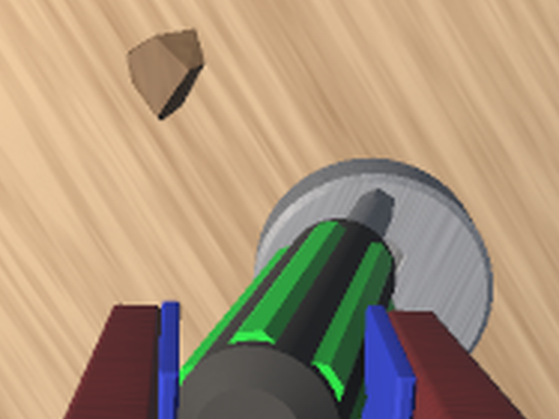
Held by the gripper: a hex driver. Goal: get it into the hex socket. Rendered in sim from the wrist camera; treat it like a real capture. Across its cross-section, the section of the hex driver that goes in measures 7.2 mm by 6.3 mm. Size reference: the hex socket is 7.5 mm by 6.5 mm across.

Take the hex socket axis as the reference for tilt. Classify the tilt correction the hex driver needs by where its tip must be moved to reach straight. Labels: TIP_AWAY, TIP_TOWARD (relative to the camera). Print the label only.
TIP_TOWARD
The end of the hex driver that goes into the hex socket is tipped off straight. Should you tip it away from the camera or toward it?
toward
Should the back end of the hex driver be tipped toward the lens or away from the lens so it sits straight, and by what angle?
Away from the lens, 6°
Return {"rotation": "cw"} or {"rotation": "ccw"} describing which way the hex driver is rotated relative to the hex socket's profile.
{"rotation": "ccw"}
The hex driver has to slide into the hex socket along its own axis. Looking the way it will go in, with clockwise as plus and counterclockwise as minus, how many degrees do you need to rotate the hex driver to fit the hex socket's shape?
+22°
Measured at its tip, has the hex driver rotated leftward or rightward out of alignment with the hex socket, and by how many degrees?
Rightward, 8°
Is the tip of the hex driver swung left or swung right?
It's swung right.
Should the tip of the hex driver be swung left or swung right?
It should be swung left.
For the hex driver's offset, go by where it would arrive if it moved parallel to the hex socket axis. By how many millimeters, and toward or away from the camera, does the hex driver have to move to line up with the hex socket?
14.0 mm away from the camera.
